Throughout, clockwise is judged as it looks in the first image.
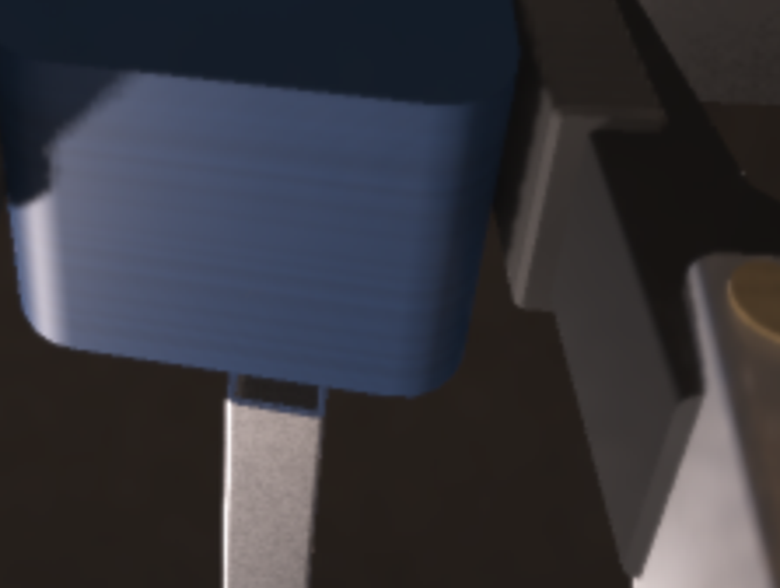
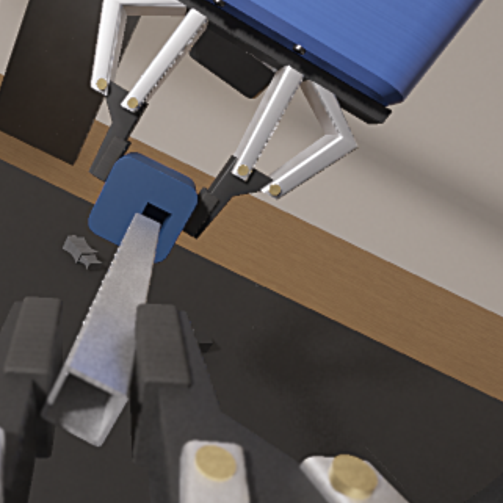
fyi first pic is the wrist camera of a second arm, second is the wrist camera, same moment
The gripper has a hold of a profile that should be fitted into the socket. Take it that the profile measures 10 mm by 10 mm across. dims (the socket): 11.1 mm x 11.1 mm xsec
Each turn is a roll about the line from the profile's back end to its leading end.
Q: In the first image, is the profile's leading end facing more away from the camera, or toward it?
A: toward
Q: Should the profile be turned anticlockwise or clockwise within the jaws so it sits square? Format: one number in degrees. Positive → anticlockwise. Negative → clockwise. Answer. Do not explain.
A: -22
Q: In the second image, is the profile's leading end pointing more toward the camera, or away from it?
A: away
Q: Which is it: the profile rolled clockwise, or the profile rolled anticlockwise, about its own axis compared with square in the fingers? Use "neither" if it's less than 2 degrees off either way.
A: anticlockwise
